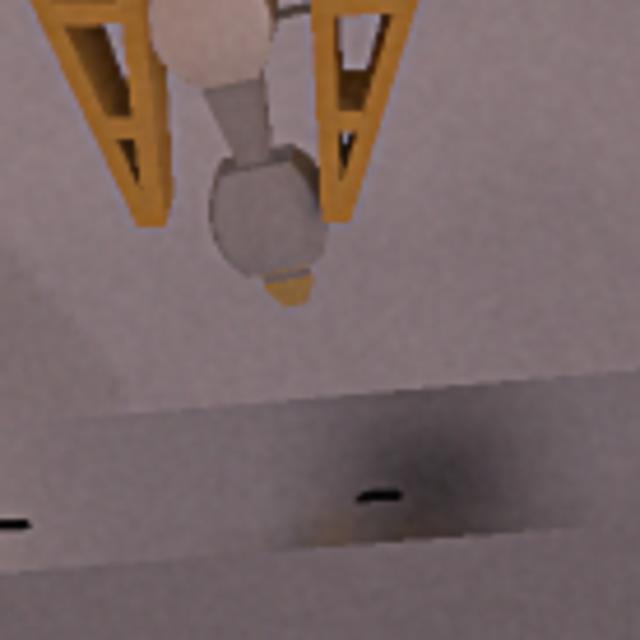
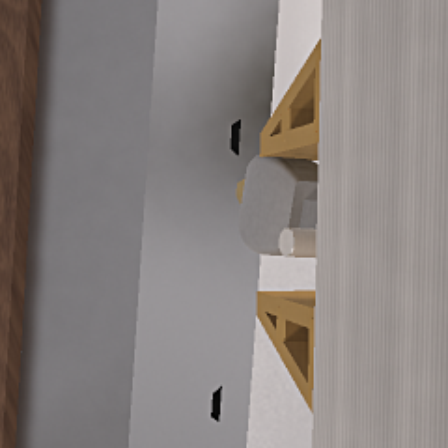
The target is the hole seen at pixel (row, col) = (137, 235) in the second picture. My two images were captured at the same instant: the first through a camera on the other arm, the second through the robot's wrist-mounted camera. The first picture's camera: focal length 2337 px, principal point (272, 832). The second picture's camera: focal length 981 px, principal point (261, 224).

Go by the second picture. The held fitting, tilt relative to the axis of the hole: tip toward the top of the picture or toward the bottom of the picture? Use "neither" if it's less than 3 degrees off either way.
up
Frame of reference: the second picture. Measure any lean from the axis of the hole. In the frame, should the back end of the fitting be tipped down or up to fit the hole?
up
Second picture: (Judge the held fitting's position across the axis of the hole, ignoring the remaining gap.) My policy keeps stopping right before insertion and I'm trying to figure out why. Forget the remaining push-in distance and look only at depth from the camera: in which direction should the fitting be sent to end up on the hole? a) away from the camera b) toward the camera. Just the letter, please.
a
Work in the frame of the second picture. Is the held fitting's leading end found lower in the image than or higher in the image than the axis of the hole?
lower
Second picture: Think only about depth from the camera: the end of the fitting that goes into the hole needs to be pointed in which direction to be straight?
Toward the camera
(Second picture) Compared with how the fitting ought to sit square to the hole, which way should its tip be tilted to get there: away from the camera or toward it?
Toward it
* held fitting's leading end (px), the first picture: (296, 303)
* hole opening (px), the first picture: (379, 495)
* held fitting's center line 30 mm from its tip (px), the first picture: (222, 43)
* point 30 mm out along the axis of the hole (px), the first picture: (347, 284)
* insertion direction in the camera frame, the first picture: [0.14, 0.60, 0.79]
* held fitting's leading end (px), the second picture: (238, 188)
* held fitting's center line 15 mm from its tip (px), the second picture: (297, 211)
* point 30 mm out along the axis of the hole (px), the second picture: (385, 144)
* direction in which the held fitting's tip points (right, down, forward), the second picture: [-0.50, -0.21, 0.84]
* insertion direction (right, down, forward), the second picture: [-0.69, -0.09, 0.72]
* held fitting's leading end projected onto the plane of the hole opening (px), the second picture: (162, 181)
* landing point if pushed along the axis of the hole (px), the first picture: (315, 415)
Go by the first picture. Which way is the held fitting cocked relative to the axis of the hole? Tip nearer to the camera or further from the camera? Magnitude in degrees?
nearer, 13.8 degrees
